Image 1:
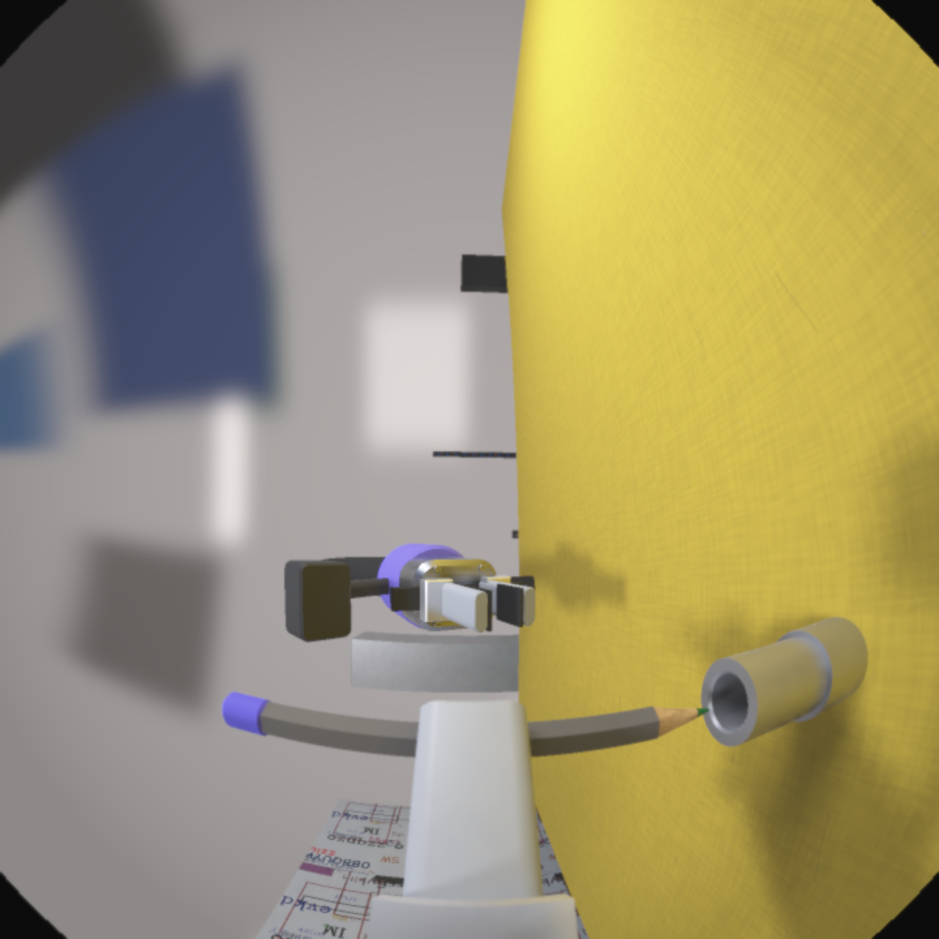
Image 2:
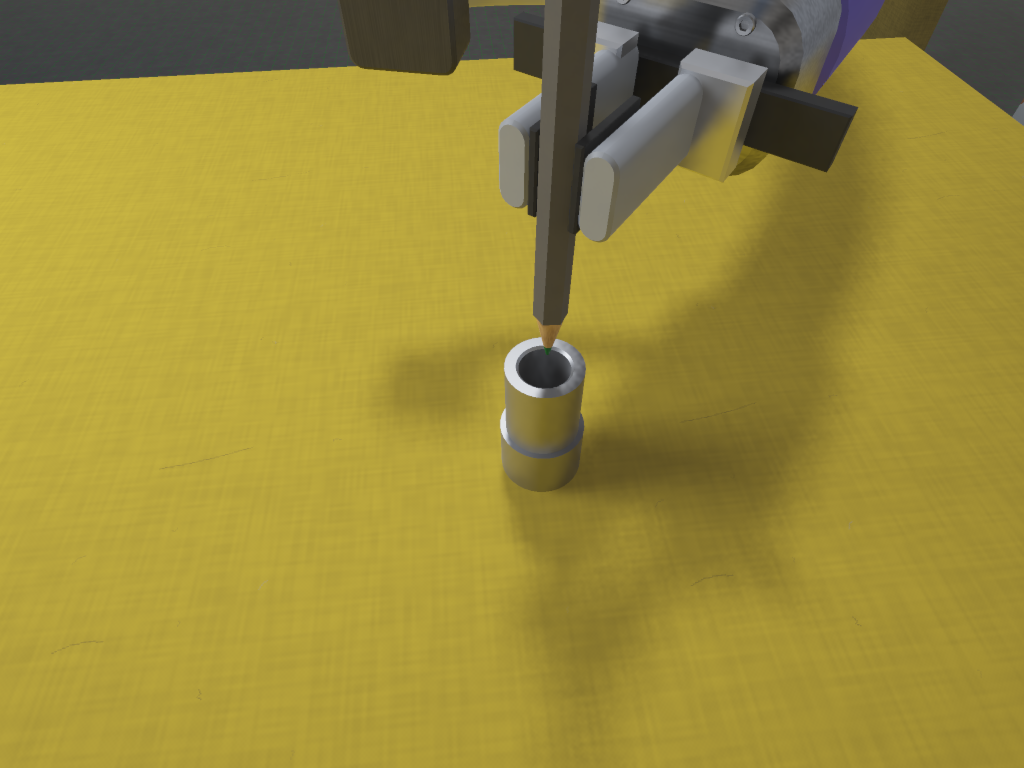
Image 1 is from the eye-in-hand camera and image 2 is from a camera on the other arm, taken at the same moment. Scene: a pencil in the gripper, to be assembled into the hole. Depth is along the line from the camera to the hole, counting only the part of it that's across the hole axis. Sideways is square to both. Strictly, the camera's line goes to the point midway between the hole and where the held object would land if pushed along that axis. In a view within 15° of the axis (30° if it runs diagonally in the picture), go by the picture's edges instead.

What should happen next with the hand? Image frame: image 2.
Tilt the pencil's tail end 2° to the far side, pivoting on its leading end. Then guide it straight in.
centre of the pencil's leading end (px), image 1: (708, 709)
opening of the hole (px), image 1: (726, 702)
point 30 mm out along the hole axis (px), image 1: (633, 726)
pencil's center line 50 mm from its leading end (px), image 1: (527, 740)
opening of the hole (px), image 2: (544, 366)
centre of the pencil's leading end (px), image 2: (547, 353)
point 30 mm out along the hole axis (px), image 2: (548, 296)
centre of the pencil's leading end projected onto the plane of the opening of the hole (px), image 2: (546, 367)
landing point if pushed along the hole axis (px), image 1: (725, 704)
